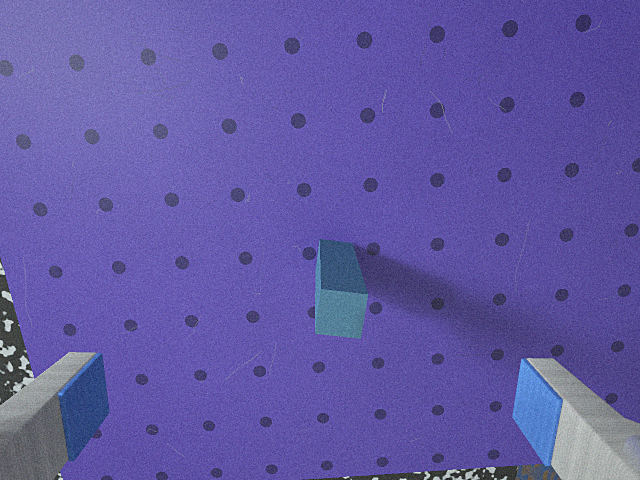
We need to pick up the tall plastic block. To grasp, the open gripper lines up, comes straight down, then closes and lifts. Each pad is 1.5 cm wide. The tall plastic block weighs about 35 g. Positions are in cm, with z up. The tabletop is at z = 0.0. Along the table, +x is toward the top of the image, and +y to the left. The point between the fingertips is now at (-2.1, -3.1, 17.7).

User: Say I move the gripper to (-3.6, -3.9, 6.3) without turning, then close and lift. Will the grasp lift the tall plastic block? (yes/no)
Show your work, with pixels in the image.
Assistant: Open fingertips: (238, 275) and (423, 278)
Their height above the table: 6.3 cm
Way in: clear.
The fingers overlap it by 2.3 cm from their tips.
Width at the pads: 2.1 cm
Once gripped, the pads press on it head-on.
Weight: about 35 g
Center of mass: (336, 280), 0.8 cm horizontally from the middle of where it's gripped
The pads can hold that.
Answer: yes
